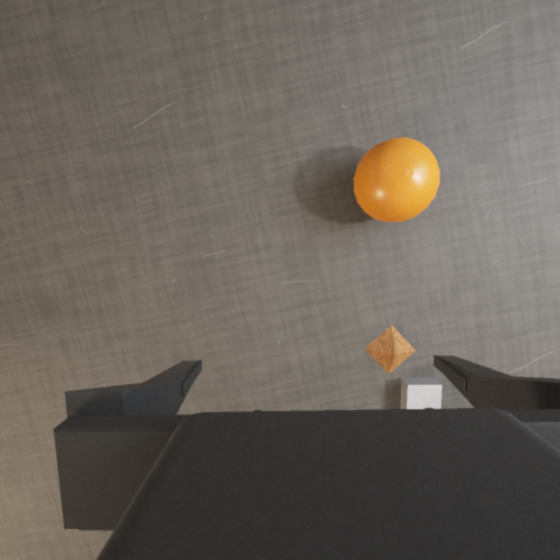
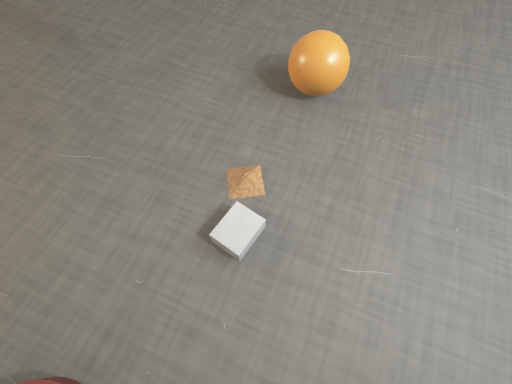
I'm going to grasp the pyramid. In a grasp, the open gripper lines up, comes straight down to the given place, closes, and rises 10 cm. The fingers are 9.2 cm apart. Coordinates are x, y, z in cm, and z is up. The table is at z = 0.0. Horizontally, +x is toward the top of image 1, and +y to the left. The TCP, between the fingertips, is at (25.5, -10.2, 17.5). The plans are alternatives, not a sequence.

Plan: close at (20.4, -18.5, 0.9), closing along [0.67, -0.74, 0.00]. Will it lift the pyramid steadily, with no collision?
No

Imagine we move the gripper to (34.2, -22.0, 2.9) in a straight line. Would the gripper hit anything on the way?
Yes

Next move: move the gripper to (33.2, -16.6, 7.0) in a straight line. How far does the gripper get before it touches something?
All the way
